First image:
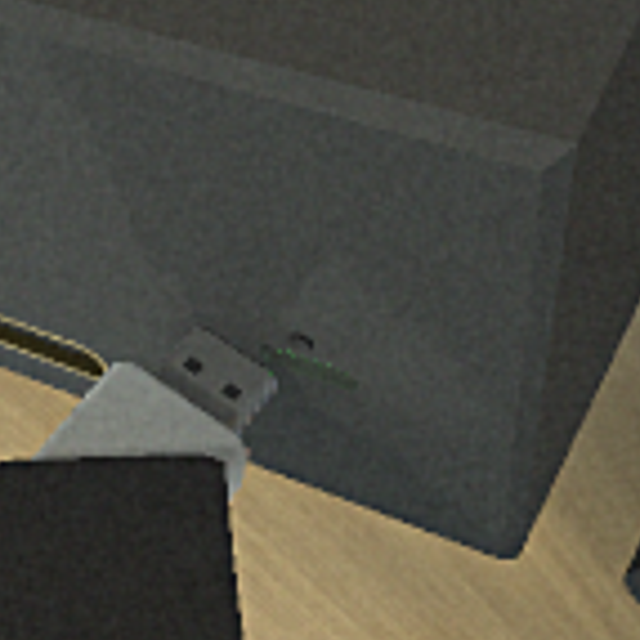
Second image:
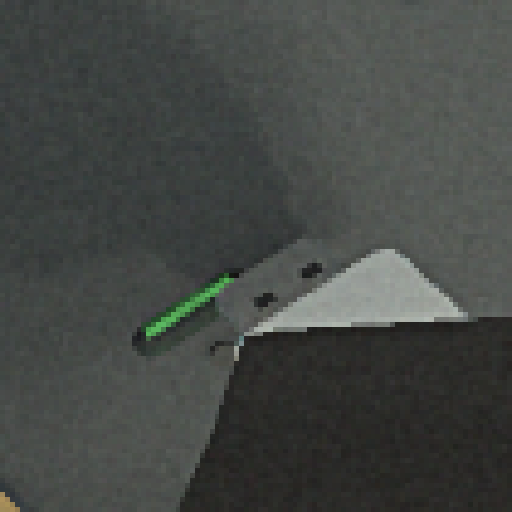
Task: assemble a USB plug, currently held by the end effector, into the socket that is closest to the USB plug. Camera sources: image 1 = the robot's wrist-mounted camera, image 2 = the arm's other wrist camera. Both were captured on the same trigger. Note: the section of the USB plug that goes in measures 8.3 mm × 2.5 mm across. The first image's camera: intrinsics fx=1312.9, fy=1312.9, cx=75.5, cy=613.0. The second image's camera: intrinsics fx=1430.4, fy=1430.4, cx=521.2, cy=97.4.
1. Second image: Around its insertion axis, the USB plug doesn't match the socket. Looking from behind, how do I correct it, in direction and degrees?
Counter-clockwise by 11°

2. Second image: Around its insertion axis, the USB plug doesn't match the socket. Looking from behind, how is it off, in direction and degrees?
Clockwise by 11°

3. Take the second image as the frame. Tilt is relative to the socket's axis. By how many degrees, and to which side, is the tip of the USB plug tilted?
10° to the left

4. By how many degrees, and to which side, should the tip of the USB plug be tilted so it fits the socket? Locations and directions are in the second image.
10° to the right

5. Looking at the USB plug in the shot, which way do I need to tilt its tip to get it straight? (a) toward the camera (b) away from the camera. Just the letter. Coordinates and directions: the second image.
b

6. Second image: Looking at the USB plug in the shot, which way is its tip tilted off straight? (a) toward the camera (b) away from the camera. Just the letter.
a

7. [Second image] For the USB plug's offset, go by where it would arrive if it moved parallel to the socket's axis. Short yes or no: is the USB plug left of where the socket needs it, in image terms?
No

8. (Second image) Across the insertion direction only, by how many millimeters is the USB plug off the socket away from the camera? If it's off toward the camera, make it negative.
-0.8 mm

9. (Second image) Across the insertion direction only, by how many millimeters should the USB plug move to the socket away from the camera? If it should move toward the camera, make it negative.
+0.8 mm

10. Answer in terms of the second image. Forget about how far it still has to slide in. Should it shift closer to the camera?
No
